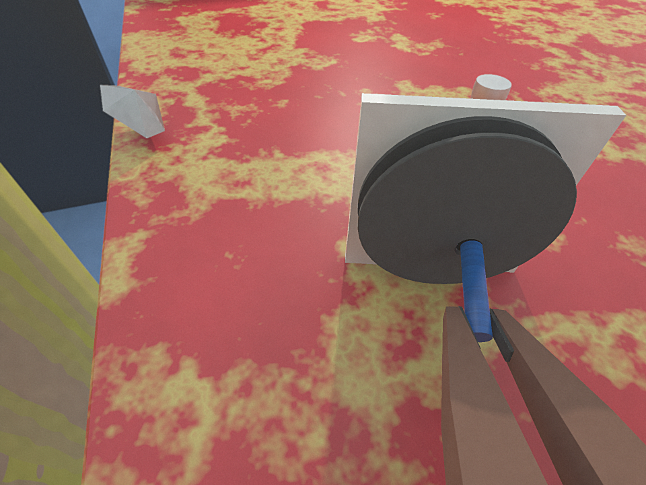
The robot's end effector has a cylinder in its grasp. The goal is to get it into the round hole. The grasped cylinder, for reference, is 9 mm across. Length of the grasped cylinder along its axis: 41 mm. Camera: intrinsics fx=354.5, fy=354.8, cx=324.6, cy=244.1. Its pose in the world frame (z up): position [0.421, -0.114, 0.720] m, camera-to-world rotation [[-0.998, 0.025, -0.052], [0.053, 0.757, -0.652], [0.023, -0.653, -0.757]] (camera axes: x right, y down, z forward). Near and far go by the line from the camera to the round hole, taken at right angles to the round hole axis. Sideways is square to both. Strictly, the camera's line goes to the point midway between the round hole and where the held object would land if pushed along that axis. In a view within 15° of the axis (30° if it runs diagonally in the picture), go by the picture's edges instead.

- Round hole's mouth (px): (468,247)
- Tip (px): (471,247)
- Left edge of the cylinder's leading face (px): (460,248)
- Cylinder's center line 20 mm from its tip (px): (474,286)
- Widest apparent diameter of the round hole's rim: 24 px
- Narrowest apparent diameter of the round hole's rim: 14 px
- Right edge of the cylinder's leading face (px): (482,245)
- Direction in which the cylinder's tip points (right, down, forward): [0.17, -0.80, 0.58]
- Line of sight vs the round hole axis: 52 degrees
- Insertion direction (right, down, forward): [0.06, -0.75, 0.65]
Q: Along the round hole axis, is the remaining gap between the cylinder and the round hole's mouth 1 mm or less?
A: Yes
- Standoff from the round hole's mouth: 0.8 mm
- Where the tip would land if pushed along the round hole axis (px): (470,245)
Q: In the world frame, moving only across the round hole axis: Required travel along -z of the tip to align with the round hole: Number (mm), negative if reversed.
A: 1.5
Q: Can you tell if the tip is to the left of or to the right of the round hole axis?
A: Right
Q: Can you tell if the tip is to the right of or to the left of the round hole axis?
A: Right
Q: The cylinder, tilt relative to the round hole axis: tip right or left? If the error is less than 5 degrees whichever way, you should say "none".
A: Right
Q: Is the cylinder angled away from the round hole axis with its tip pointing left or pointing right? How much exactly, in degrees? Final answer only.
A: Right, 8 degrees
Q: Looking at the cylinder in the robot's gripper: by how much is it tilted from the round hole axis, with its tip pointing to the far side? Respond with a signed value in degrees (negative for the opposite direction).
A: -1
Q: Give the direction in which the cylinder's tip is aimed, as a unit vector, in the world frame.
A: [-0.22, -0.97, 0.09]
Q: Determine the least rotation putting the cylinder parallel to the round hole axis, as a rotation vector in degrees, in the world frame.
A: [5, -1, 6]
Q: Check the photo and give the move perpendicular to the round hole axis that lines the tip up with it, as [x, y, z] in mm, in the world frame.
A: [0.6, -0.1, -1.5]
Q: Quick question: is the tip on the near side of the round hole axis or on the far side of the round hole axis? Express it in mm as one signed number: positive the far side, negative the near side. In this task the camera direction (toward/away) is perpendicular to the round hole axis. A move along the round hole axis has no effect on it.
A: -1.1
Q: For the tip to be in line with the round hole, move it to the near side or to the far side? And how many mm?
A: Far side, 1.1 mm
